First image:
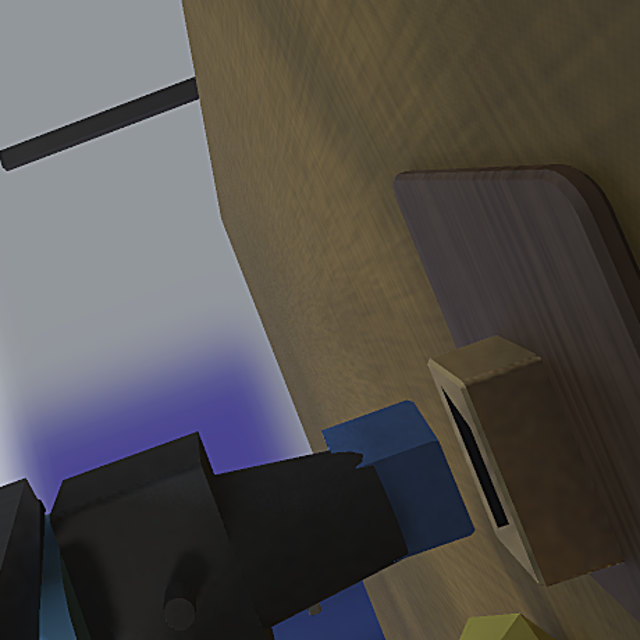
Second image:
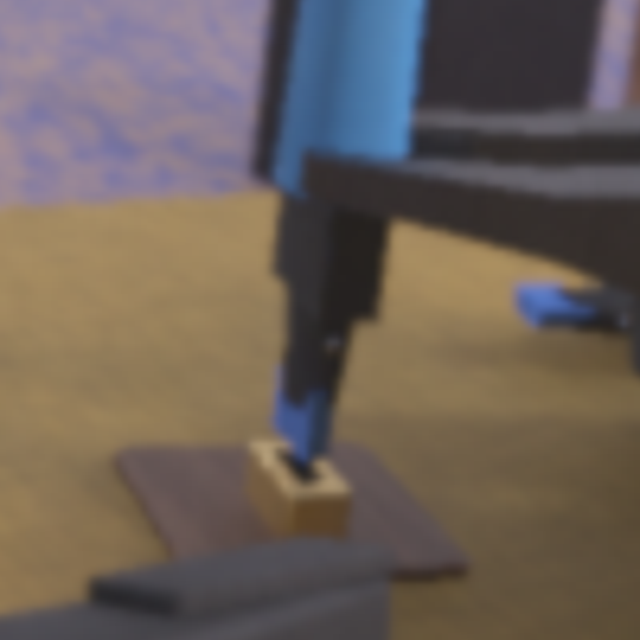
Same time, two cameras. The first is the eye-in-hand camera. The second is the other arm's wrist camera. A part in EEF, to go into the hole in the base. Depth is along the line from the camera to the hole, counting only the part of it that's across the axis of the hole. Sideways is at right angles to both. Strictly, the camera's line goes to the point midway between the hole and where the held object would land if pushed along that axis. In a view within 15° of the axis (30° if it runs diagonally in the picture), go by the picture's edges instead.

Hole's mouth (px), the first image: [479, 465]
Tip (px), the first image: [448, 475]
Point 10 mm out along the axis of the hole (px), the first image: [376, 500]
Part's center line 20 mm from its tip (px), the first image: [246, 547]
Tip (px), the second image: [303, 445]
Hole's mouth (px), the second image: [300, 466]
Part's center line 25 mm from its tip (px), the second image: [326, 265]
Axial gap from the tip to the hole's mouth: 3.0 mm
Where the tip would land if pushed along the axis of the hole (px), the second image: [300, 466]
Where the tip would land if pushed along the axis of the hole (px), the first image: [478, 465]
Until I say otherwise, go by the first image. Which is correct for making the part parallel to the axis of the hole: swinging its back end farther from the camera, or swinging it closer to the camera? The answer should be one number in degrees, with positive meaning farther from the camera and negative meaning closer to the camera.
0
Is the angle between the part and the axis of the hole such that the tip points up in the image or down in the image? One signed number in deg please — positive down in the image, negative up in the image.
-1
